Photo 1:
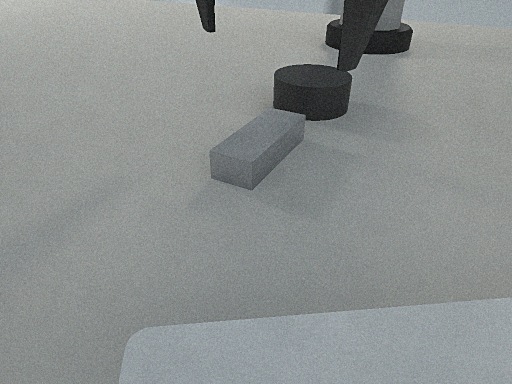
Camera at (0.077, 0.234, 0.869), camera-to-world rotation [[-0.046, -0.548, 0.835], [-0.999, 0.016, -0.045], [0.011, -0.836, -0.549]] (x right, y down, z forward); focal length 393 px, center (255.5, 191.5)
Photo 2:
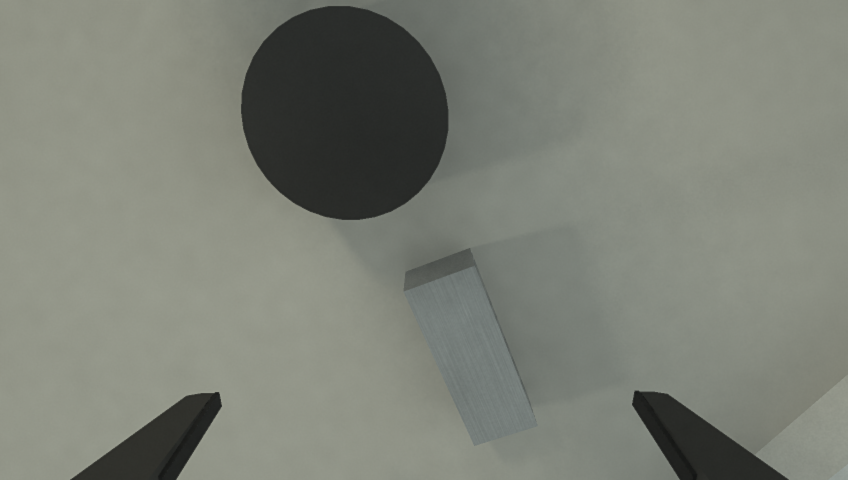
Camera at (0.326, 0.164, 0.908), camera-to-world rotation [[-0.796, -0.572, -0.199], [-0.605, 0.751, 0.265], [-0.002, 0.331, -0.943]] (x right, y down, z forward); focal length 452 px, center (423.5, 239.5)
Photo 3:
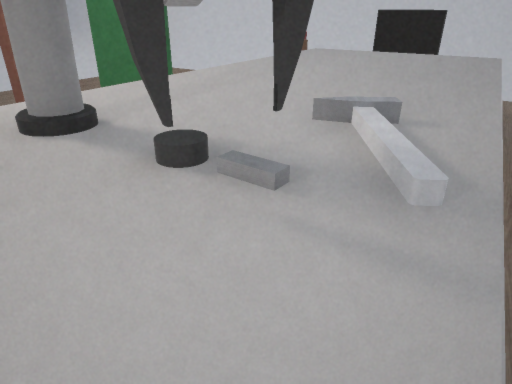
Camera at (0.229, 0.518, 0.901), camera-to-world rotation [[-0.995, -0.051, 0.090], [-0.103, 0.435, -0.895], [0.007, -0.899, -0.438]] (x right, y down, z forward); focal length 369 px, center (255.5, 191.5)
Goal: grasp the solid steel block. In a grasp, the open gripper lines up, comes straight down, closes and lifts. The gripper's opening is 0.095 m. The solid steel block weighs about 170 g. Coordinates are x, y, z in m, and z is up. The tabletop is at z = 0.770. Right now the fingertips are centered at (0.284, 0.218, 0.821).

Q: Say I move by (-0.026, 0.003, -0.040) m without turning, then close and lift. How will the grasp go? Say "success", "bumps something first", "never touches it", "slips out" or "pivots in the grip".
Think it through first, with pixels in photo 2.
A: Open fingertips: (337, 363) and (626, 362)
Their height above the table: 0.011 m
Way in: clear.
The fingers overlap it by 0.004 m from their tips.
Width at the pads: 0.025 m
Once gripped, the pads press on it about 20° from head-on.
Weight: about 170 g
Center of mass: (472, 349), 0.003 m horizontally from the middle of where it's gripped
The pads can hold that.
Answer: success
